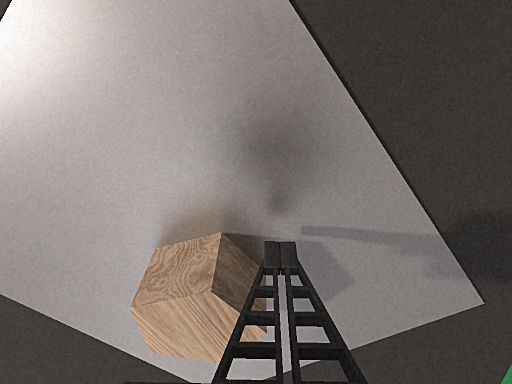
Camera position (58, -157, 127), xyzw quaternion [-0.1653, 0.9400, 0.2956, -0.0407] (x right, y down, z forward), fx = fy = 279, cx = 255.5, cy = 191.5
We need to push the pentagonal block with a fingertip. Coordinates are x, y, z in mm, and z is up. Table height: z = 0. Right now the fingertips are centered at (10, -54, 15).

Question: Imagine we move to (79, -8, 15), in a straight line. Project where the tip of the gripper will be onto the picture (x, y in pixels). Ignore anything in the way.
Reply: (144, 266)

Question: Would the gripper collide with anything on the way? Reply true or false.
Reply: true

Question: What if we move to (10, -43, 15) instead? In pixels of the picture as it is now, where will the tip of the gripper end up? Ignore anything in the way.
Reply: (272, 257)
